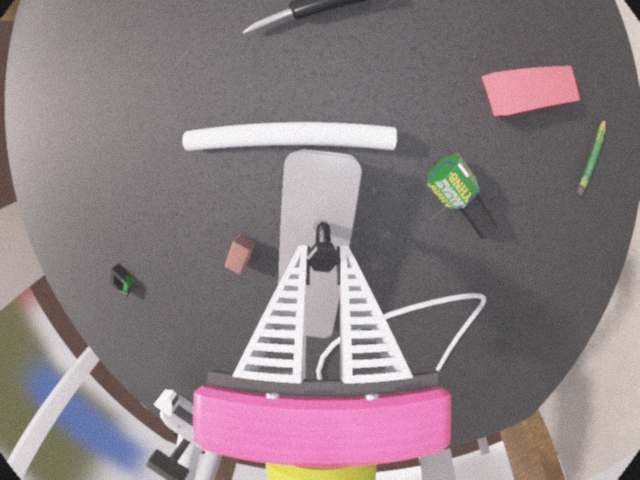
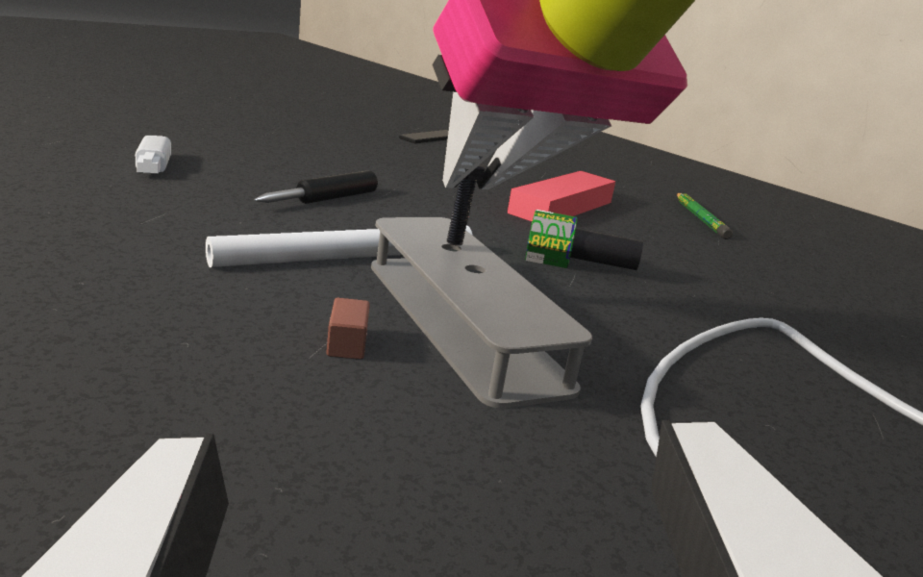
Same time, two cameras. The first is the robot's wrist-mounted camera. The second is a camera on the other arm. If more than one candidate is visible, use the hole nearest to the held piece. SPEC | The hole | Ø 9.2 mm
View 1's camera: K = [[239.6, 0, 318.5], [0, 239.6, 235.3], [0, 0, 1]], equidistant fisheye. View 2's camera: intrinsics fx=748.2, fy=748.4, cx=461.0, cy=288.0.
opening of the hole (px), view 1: [321, 226]
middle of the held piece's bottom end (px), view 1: [323, 227]
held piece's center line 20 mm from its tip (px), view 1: [323, 242]
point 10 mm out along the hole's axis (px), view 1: [320, 232]
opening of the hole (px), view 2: [451, 247]
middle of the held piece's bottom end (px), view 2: [454, 242]
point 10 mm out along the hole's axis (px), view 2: [454, 226]
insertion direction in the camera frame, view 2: [-0.14, 0.91, 0.39]
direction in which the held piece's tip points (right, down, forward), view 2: [-0.20, 0.91, 0.37]
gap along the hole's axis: 2.2 mm
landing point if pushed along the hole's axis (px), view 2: [453, 247]
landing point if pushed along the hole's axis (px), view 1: [323, 226]
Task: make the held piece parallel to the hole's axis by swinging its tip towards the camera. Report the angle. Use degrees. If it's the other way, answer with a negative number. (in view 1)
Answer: -0.3
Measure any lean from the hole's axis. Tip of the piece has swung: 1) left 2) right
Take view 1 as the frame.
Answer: 1
